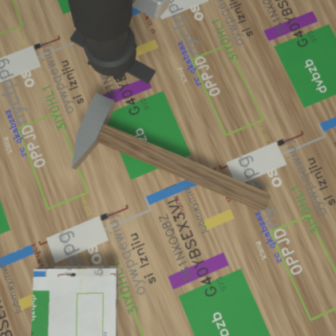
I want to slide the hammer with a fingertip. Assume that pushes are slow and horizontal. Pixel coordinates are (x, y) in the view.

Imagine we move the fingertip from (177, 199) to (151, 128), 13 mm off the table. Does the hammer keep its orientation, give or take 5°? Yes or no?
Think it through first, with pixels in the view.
In the view, it goes mostly up.
The center of mass is at (104, 132).
The push's line passes right of the center of mass.
Pushing up, right of the center of mass, turns it counterclockwise.
Answer: No
